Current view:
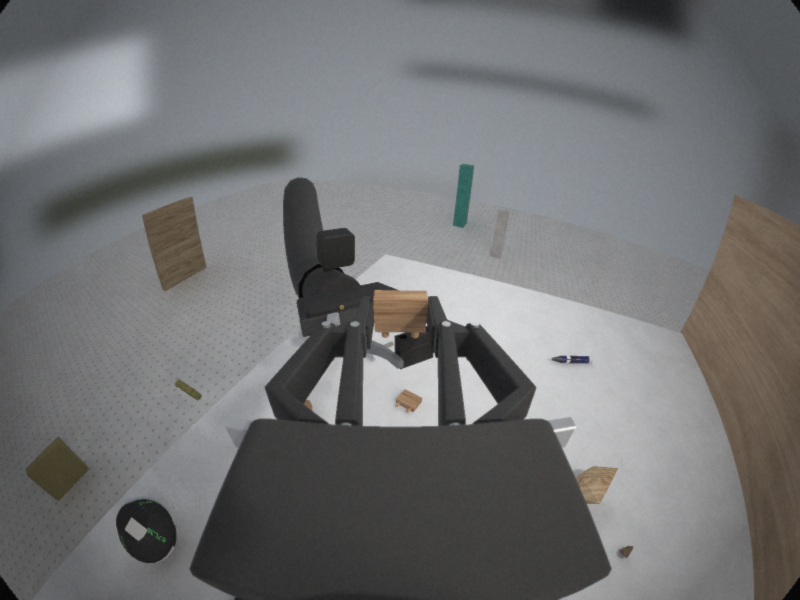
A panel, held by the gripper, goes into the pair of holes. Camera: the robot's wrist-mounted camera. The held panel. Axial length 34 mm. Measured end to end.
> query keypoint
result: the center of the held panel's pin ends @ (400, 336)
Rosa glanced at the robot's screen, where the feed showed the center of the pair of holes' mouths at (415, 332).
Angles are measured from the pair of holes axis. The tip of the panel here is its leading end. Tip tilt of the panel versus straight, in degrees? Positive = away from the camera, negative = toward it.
+9°

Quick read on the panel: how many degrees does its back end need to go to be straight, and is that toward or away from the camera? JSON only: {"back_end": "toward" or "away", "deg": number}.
{"back_end": "away", "deg": 9}

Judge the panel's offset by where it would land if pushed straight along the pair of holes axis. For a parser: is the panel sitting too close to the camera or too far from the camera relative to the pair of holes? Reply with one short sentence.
It is too close to the camera.

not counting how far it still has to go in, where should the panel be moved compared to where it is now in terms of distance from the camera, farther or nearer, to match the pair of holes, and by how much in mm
farther, 5.4 mm

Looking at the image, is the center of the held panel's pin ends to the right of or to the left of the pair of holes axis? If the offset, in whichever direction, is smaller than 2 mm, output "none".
left

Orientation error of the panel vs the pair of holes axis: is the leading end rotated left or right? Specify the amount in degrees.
left, 1°

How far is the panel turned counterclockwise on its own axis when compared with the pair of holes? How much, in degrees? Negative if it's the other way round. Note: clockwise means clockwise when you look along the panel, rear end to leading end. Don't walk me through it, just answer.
-30

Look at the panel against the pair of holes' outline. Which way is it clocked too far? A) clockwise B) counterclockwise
A

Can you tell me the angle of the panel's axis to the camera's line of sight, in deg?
49°

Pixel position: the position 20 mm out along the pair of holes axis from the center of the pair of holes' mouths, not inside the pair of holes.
(415, 307)

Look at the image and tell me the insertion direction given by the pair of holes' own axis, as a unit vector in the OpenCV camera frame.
[0.00, 0.91, 0.41]

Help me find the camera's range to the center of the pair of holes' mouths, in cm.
21.1 cm

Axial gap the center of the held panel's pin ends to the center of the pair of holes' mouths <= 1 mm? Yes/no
yes

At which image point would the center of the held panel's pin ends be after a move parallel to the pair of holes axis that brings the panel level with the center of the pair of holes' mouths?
(400, 336)
